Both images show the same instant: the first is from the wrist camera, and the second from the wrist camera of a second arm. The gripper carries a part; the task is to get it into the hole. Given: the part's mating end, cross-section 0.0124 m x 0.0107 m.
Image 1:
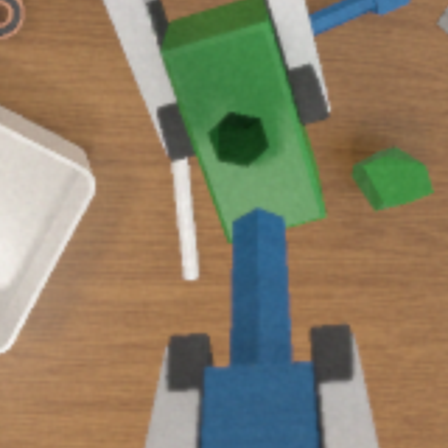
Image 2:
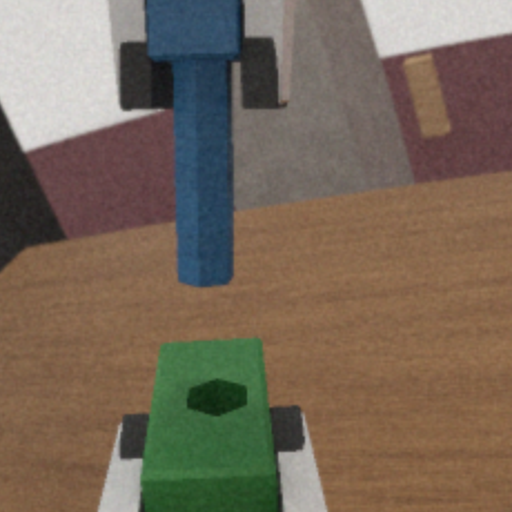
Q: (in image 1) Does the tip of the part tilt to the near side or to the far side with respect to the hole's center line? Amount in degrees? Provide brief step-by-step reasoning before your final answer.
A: If it were straight, the part would be seen about 29° from end-on
It's seen about 38° from end-on
Its rear end leans 38 - 29 = 9° to the far side, so its tip points to the near side
So: Near side, 9°
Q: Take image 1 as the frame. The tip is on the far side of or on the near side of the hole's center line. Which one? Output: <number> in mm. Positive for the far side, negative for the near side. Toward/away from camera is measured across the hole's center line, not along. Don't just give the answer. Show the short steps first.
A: Image 1: tip at [259, 229], hole at [238, 139]
Image 2: tip at [206, 280], hole at [217, 396]
Let g be the gap along the axis, d the offset away from image 1's camera, and s the offset to the right in image 1
s ≈ 4.3 mm
In image 1 it looks 18.7 mm out along the axis: 0.39 g + 0.92 d - 0.03 s = 18.7
In image 2 it looks 24.4 mm out along the axis: 0.83 g + 0.53 d + 0.18 s = 24.4
Solving: g = 21.1 mm, d = 11.5 mm
So: +11.5
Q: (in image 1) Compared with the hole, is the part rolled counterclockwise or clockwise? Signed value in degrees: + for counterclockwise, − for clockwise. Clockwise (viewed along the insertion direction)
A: -12
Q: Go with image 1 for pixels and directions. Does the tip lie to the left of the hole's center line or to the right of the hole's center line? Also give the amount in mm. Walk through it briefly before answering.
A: Tip at [259, 229], hole at [238, 139]
Gap along the axis ≈ 21.1 mm
Pushed straight in, it lands at [258, 185]
Its miss has a component of 19.1 px right
Scale that way ≈ 4.38 px/mm
Offset = 19.1 / 4.38 = 4.4 mm
So: Right, 4.4 mm
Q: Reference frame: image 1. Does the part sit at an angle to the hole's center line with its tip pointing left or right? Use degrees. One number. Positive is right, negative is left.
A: 0
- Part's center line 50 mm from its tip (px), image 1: [262, 416]
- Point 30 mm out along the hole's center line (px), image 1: [237, 199]
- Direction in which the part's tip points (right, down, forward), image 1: [0.00, -0.59, 0.81]
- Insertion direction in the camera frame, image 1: [-0.01, -0.45, 0.89]
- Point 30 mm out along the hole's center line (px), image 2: [206, 264]
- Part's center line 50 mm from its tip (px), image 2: [202, 38]
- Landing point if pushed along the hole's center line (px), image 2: [213, 366]
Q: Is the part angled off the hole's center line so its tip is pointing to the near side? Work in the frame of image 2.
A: Yes
